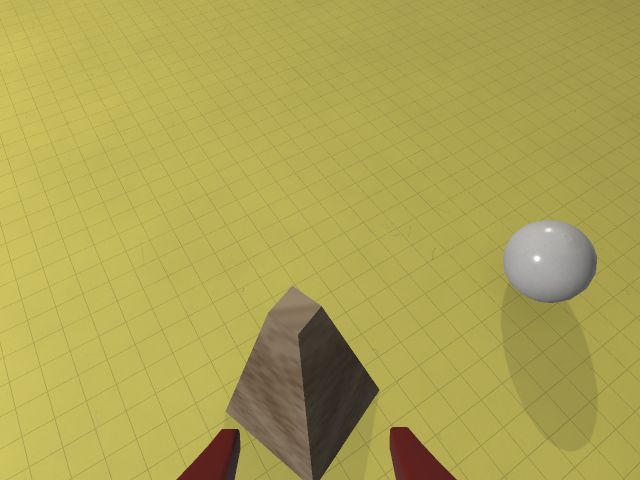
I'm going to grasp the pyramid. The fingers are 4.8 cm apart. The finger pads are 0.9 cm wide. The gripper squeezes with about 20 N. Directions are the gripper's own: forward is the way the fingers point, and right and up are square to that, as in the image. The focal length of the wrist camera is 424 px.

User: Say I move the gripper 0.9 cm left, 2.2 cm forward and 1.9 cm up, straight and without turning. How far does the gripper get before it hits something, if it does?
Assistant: About 2.2 cm

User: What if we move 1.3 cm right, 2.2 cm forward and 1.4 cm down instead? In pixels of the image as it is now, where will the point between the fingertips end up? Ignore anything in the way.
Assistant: [348, 425]

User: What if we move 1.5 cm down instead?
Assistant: [315, 475]
